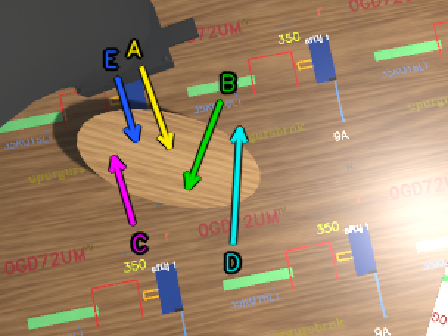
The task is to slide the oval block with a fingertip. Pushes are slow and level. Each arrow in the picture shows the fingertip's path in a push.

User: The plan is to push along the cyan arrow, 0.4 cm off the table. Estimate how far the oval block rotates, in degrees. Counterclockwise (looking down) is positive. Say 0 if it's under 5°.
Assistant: 39
